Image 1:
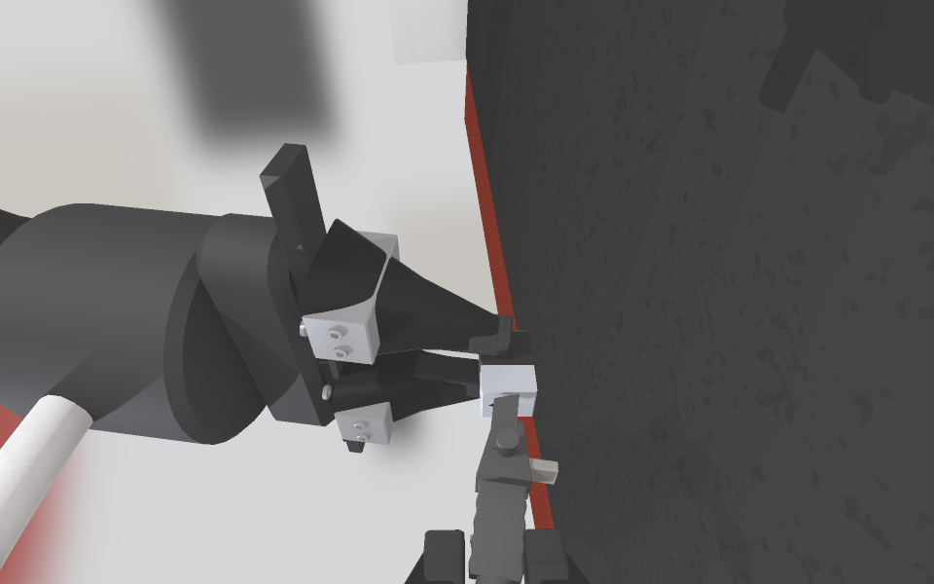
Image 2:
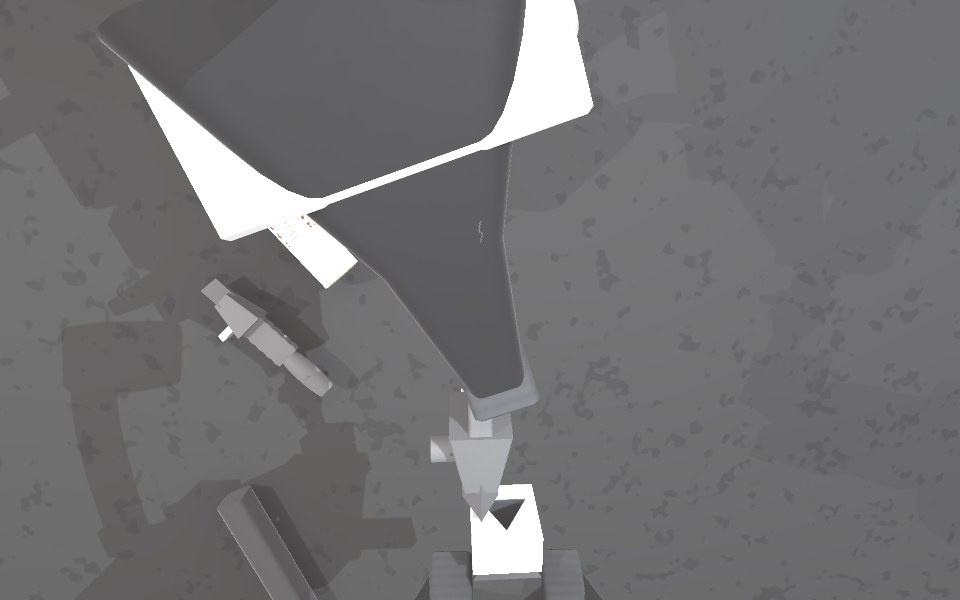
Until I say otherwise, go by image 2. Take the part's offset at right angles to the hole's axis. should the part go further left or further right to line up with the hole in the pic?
further right

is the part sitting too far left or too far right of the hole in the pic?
too far left

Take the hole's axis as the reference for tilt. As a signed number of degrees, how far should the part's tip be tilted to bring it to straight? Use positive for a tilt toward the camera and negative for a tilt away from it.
+8°

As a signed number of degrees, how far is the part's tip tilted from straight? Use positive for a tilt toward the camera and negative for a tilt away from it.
-8°
